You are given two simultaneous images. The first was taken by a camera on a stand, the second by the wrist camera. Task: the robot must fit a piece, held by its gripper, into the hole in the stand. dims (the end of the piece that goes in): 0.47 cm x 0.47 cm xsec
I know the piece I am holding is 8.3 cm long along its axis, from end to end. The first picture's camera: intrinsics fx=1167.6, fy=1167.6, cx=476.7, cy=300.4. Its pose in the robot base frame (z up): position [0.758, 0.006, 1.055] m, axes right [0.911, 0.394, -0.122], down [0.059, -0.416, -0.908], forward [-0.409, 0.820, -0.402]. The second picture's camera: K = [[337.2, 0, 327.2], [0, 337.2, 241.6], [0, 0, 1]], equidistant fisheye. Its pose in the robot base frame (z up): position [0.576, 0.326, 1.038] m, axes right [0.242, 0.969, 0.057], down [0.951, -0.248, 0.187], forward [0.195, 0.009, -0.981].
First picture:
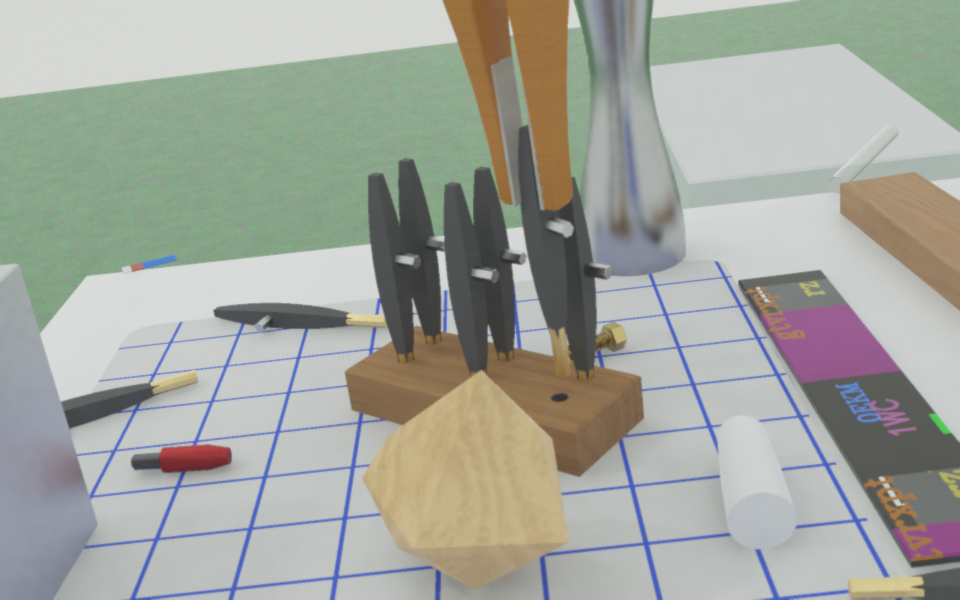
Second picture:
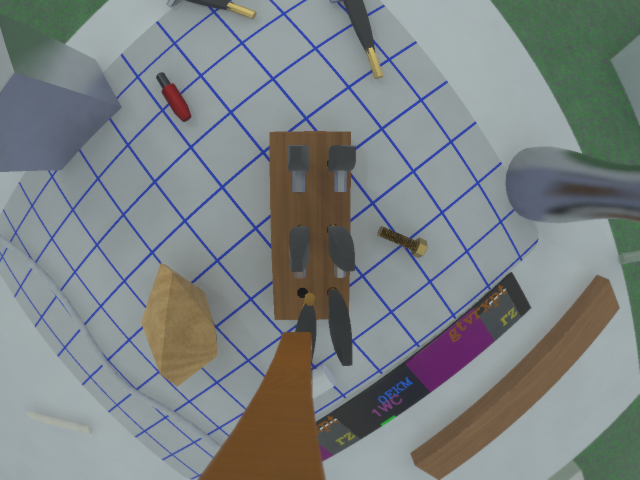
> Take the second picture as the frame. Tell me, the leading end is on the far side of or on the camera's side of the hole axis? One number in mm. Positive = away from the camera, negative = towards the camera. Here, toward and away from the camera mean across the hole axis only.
-0.2
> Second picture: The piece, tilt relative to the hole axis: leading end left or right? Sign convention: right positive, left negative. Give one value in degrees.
3
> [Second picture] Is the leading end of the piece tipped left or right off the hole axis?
right
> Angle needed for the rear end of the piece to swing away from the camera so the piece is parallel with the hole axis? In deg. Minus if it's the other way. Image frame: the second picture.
0
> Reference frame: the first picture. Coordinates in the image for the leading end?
(563, 373)
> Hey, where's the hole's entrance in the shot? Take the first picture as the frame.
(559, 397)
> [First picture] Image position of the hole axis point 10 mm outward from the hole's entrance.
(556, 369)
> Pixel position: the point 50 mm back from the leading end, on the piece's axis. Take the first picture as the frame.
(542, 230)
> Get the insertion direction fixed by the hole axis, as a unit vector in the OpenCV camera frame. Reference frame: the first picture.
[0.12, 0.91, 0.40]
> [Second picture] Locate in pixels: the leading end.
(309, 297)
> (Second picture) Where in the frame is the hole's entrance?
(302, 292)
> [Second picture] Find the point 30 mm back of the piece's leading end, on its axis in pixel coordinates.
(305, 322)
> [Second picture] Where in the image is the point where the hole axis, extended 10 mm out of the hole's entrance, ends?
(302, 299)
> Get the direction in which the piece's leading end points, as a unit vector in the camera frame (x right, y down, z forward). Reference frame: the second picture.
[0.00, -0.18, 0.98]
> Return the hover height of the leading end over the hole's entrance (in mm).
6.9 mm
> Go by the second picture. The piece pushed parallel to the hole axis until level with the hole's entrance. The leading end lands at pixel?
(309, 292)
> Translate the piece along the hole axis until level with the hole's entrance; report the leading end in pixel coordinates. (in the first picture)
(565, 392)
